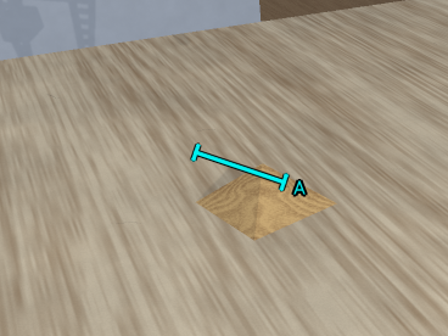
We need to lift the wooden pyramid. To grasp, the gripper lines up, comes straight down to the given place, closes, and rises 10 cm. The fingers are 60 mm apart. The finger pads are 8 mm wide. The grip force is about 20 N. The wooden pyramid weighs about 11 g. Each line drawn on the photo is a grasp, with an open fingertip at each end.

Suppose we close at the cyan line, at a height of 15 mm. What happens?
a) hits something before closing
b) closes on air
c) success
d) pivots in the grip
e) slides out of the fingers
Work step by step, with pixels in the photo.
Open fingertips: (195, 152) and (283, 182)
Way in: clear.
The fingers overlap it by 6 mm from their tips.
They meet a corner or a slope.
That's too steep for friction to hold.
Answer: e
